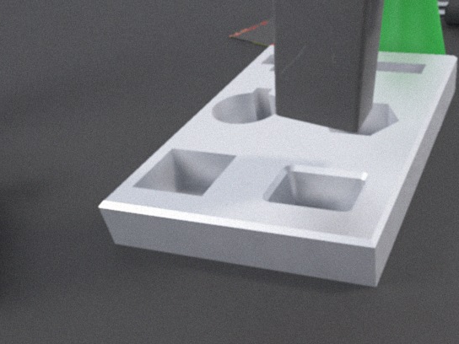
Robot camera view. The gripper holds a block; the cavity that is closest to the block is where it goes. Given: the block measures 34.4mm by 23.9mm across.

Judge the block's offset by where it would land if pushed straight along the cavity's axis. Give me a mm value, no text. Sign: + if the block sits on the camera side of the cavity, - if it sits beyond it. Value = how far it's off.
-15.5

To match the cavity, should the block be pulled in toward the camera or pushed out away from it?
Pulled in

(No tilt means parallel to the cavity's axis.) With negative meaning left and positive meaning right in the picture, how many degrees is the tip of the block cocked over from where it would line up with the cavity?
-7°

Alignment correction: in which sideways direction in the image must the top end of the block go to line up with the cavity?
Left

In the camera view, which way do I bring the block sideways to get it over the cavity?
To the left

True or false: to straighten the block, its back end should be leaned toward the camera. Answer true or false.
false
